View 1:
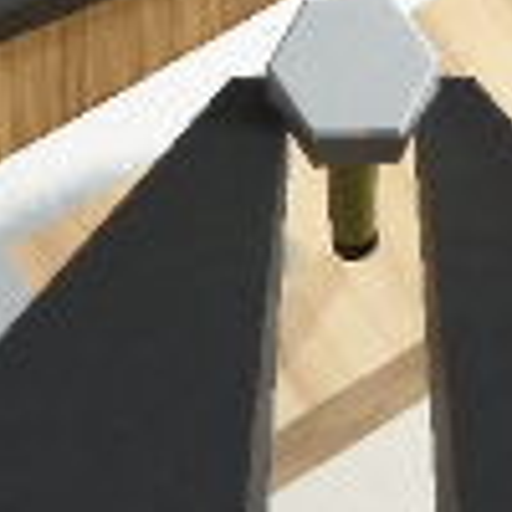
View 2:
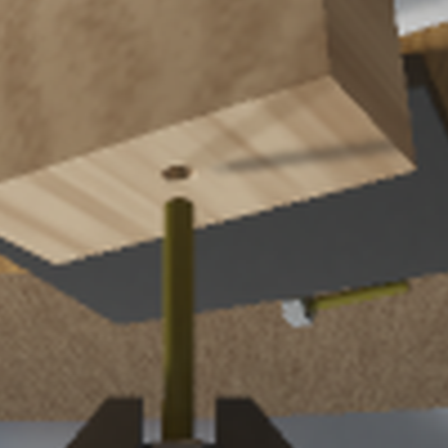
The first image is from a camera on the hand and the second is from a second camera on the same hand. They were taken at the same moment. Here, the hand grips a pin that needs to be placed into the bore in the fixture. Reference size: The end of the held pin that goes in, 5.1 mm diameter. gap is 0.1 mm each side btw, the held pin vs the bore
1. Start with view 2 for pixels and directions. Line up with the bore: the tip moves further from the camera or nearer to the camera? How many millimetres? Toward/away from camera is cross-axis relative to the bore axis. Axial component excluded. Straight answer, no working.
0.0 mm
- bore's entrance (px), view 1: (352, 238)
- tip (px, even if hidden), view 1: (352, 225)
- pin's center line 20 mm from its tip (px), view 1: (352, 170)
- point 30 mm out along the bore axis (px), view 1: (352, 153)
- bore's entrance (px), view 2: (178, 174)
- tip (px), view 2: (178, 203)
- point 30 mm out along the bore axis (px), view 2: (178, 347)
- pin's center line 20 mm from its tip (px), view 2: (179, 317)
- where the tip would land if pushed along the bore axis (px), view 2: (178, 174)
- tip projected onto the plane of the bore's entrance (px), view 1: (352, 237)
